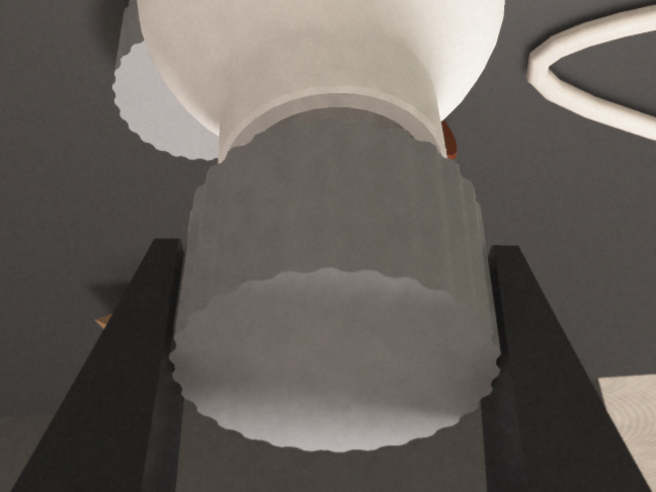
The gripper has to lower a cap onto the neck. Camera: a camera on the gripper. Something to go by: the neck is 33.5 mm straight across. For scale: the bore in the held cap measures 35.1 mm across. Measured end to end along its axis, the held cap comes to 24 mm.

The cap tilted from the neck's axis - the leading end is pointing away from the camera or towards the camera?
Away
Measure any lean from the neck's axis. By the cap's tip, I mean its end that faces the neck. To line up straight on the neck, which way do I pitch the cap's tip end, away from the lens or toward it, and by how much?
Toward the lens, 2°
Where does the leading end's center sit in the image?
(335, 233)
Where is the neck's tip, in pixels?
(333, 181)
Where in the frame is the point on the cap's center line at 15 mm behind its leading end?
(335, 319)
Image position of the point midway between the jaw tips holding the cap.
(335, 270)
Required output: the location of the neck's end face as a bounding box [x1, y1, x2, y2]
[223, 93, 443, 251]
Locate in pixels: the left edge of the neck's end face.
(223, 188)
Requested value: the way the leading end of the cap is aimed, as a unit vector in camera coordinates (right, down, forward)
[0.01, -0.81, 0.59]
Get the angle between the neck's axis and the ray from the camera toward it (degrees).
45
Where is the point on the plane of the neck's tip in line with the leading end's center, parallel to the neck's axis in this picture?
(332, 181)
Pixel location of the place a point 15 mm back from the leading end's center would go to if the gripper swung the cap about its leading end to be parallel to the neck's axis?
(341, 321)
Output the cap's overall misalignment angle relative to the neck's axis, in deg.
4
